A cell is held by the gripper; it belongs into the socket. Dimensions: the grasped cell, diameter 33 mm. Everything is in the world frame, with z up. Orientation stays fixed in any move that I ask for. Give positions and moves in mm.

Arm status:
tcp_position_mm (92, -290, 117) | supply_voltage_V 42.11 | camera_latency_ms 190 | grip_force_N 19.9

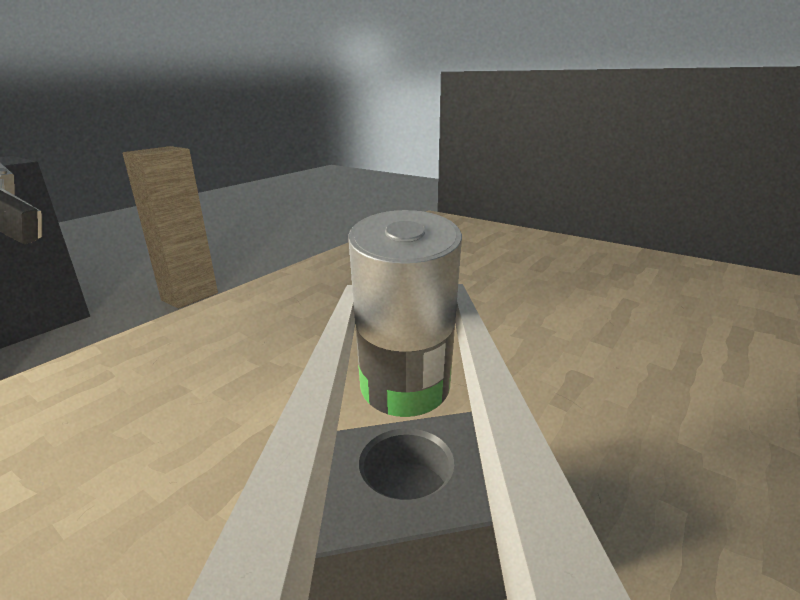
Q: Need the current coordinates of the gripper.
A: (92, -290, 117)
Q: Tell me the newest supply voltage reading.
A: 42.11 V
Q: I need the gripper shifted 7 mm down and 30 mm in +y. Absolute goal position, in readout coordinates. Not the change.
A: (92, -260, 110)
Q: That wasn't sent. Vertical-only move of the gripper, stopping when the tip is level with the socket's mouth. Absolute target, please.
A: (92, -290, 79)
